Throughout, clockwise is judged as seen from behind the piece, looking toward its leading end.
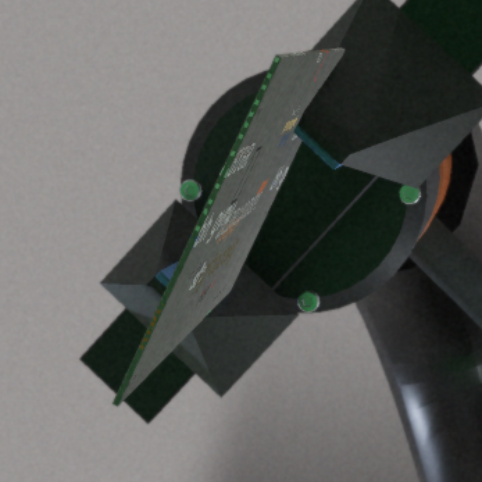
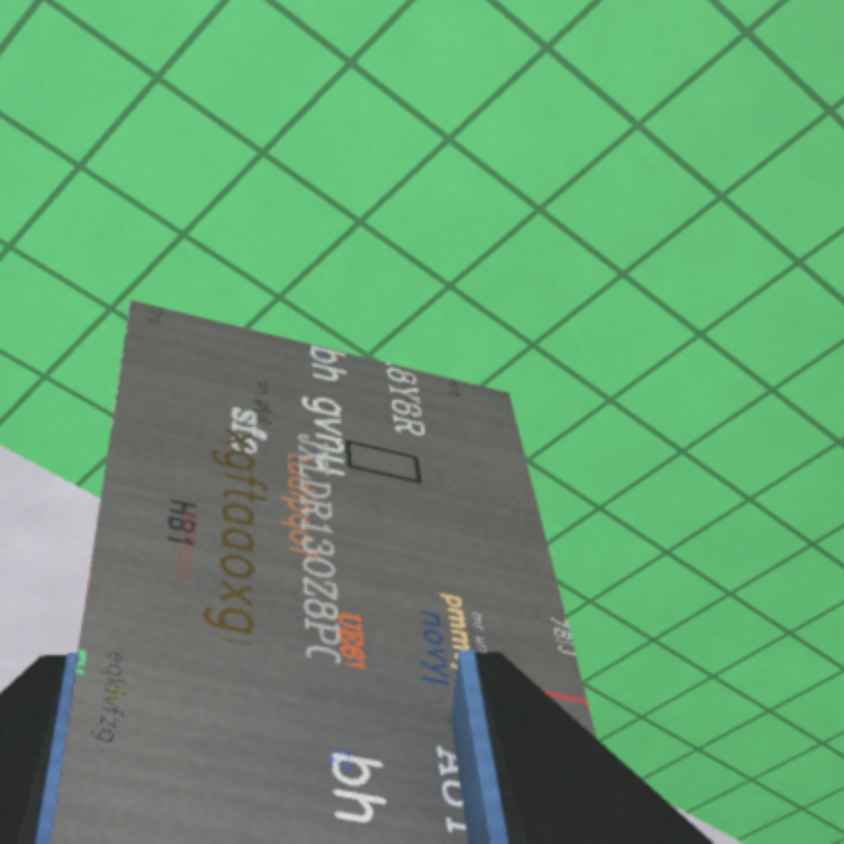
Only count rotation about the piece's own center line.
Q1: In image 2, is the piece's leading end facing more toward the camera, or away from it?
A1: away
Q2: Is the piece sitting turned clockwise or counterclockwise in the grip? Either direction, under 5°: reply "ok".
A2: clockwise
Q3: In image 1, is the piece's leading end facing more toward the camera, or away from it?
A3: toward
